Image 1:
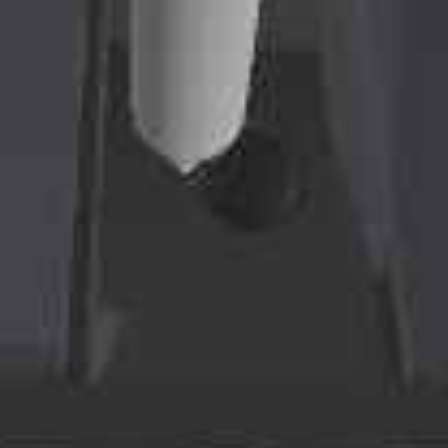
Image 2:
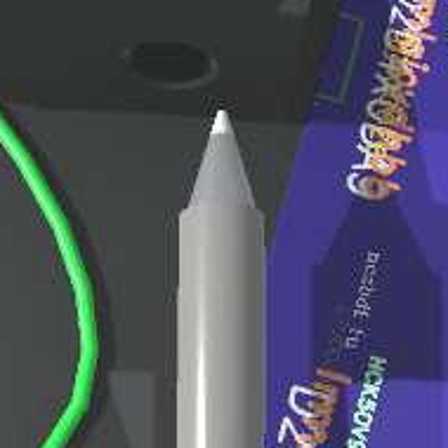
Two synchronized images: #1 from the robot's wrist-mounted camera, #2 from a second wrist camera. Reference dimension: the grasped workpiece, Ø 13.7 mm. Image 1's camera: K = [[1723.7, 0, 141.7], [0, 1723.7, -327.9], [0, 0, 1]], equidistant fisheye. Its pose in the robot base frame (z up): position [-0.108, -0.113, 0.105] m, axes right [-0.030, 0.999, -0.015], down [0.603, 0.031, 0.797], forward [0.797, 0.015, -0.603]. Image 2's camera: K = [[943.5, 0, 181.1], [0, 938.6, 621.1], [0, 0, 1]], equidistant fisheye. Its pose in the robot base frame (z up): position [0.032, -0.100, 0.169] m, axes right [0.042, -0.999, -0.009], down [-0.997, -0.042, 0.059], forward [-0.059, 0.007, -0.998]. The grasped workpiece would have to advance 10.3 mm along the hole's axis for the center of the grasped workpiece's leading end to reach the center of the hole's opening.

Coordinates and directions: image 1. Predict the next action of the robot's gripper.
Tilt the grasped workpiece's rear end 4 degrees to the right, pivoting on its leading end. Shift the grasped workpiece 9 mm to the right and 6 mm away from the viewer. Then guide it straight in.
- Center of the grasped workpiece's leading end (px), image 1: (184,167)
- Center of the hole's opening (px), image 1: (248,174)
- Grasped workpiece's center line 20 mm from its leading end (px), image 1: (188,108)
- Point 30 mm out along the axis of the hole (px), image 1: (280,91)
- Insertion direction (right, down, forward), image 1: [-0.08, 0.60, 0.80]
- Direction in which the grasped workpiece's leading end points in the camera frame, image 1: [0.00, 0.61, 0.79]
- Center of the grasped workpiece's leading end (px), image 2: (222,112)
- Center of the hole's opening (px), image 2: (168,66)
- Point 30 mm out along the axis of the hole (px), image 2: (151,218)
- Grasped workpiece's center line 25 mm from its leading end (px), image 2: (221,247)
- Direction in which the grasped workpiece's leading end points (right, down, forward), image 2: [0.01, -1.00, -0.07]
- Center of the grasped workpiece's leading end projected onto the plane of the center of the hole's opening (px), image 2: (226,62)
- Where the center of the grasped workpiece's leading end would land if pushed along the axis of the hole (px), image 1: (177,193)
